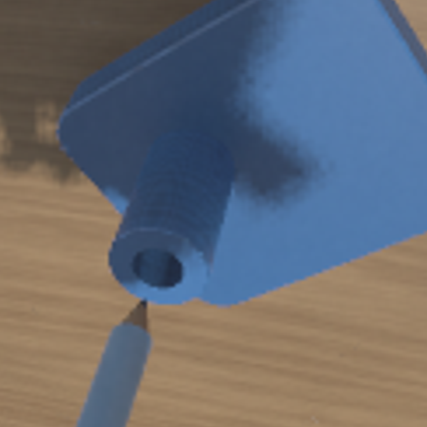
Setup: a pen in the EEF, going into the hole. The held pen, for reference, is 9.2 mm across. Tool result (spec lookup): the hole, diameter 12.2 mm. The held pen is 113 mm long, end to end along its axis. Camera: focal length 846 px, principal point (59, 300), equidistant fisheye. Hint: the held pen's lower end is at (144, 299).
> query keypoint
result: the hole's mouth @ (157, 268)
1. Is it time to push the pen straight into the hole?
Yes. It's lined up and straight, so guide it straight in.
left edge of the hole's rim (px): (132, 260)
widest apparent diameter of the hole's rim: 53 px
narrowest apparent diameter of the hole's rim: 38 px
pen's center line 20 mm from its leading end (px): (121, 368)
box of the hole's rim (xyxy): [131, 248, 183, 288]
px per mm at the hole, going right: 4.4
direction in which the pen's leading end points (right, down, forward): [0.30, -0.69, 0.65]
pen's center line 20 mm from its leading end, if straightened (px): (121, 368)
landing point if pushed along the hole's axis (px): (155, 266)
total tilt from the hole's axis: 0°
